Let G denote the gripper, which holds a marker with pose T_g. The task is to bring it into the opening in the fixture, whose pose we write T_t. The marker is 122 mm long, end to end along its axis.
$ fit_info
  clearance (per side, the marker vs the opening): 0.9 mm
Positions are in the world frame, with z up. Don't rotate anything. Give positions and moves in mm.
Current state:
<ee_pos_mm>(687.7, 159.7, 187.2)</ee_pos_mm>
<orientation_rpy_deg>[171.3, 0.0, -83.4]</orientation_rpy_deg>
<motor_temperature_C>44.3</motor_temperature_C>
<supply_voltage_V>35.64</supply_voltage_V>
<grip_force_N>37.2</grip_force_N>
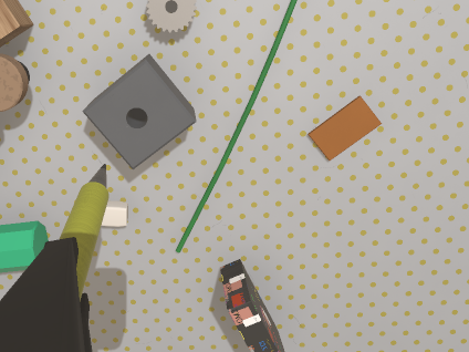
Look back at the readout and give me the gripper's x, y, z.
(687.7, 159.7, 187.2)
